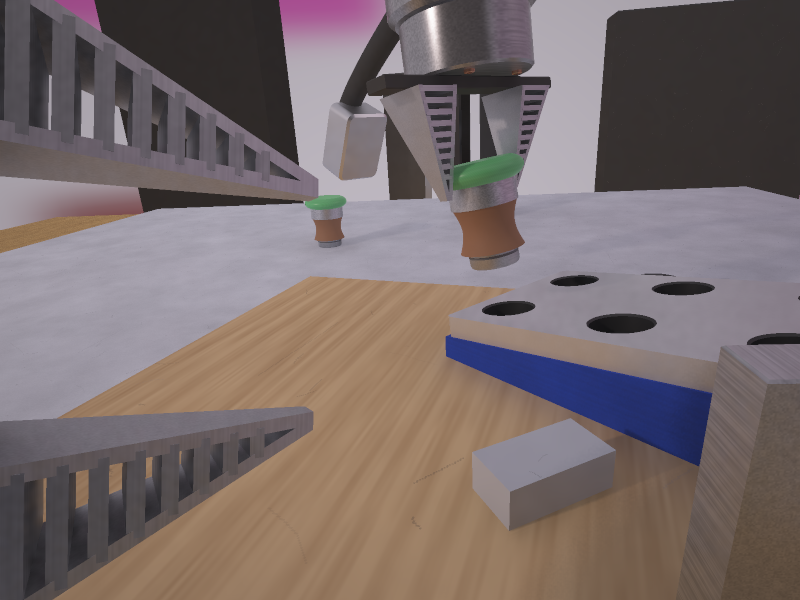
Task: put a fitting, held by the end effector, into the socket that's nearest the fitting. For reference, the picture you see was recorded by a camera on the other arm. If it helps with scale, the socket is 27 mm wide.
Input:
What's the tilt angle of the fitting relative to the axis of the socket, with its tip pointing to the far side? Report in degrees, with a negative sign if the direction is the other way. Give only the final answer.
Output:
3
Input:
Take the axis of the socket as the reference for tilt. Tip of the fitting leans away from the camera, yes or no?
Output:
Yes
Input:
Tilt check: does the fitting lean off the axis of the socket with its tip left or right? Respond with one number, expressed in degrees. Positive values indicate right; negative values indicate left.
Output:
5
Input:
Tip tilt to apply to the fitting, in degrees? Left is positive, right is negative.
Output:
+5°
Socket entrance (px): [508, 307]
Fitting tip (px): [495, 263]
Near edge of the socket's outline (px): [509, 314]
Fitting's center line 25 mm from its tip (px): [486, 218]
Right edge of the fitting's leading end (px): [518, 258]
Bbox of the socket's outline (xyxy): [483, 301, 533, 315]
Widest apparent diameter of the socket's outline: 50 px
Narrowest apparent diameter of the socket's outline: 13 px
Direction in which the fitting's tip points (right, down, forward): [0.23, 0.94, 0.26]
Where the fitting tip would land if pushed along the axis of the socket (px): [499, 307]
